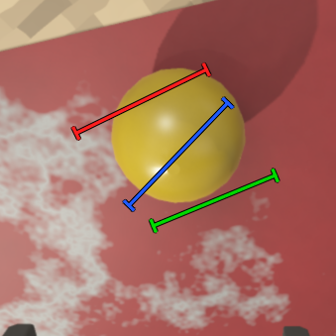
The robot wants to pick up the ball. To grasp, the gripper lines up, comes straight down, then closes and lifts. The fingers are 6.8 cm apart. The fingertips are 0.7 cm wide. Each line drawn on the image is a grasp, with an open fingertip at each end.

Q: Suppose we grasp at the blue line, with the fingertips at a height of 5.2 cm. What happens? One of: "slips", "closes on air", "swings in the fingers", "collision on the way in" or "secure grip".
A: slips
